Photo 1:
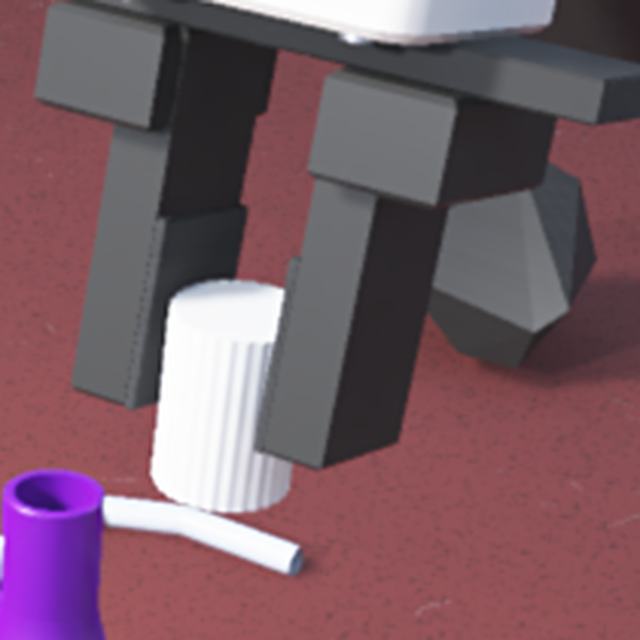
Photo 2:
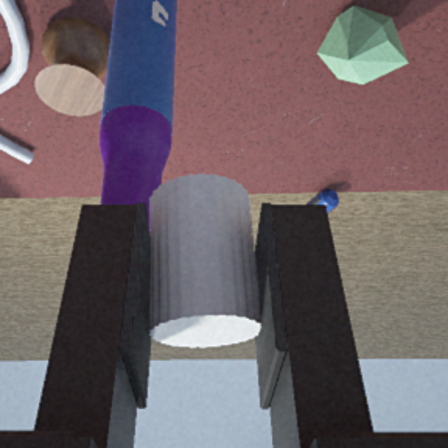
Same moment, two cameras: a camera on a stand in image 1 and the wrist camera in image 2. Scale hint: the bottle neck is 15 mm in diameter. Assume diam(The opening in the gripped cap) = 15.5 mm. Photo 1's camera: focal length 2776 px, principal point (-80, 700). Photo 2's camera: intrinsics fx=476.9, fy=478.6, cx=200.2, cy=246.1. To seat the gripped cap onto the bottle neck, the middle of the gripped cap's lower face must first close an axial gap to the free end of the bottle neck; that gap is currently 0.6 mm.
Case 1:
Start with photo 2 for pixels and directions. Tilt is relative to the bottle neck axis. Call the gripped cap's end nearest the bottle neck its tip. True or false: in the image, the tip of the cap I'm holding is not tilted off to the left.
False
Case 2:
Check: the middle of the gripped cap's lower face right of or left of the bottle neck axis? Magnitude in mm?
Right, 15.5 mm
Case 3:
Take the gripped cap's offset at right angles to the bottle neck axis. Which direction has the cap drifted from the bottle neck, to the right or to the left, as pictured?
It has drifted to the right.
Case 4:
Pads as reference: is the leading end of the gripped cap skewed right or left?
Left
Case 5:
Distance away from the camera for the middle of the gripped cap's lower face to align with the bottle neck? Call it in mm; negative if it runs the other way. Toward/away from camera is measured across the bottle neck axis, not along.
20.1
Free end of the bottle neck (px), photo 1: (54, 492)
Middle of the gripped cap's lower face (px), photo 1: (221, 478)
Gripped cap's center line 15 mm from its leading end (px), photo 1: (232, 388)
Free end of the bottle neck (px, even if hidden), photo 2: (128, 239)
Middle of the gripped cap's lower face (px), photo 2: (199, 202)
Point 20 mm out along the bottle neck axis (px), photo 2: (121, 320)
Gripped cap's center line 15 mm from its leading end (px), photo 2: (202, 269)
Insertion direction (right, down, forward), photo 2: [0.00, -0.90, 0.44]
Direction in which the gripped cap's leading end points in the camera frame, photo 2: [-0.04, -0.90, 0.44]
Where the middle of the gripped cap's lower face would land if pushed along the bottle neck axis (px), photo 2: (199, 199)
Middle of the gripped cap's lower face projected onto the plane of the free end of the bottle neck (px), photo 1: (220, 481)
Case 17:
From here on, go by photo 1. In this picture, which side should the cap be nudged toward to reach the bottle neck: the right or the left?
It should be nudged toward the left.
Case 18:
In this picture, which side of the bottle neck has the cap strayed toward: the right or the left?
It has strayed toward the right.
